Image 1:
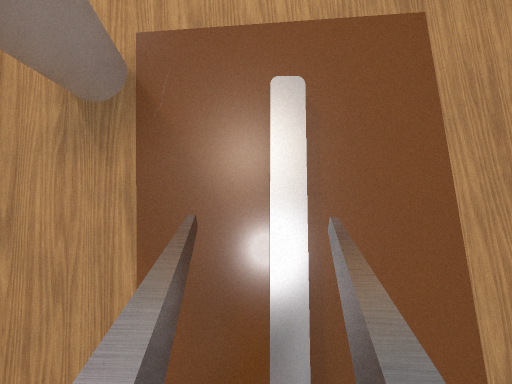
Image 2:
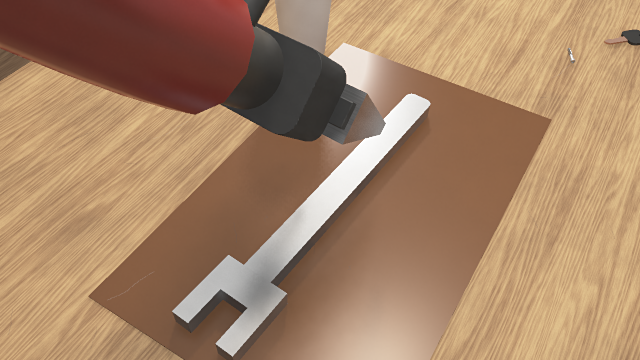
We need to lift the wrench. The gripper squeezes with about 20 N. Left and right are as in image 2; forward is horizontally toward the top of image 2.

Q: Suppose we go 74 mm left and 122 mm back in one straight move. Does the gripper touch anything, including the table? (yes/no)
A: no
